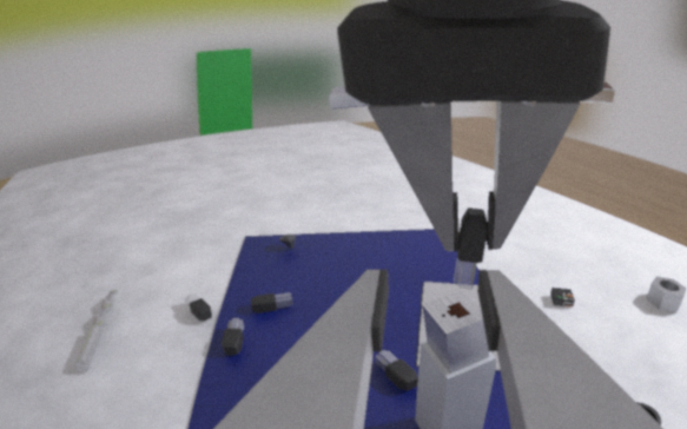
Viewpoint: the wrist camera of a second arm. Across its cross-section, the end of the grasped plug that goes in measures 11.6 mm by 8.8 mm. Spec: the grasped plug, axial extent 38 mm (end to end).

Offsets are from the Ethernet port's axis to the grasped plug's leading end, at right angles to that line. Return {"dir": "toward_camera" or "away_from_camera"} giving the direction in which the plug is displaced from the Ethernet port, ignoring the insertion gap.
{"dir": "away_from_camera"}
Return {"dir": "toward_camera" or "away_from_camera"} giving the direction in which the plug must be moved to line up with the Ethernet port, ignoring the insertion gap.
{"dir": "toward_camera"}
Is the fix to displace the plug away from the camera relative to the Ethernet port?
No
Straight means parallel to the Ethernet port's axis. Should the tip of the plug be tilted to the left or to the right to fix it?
The tip should be tilted to the right.
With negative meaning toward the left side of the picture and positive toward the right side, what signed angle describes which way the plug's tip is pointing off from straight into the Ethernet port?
-11°
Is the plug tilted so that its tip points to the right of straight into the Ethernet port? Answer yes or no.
no
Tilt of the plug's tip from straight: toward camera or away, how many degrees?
Toward, 6°
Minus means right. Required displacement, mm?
3.9 mm
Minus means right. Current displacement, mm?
-3.9 mm
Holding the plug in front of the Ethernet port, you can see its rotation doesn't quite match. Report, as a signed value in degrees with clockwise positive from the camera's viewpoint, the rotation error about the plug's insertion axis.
+26 degrees
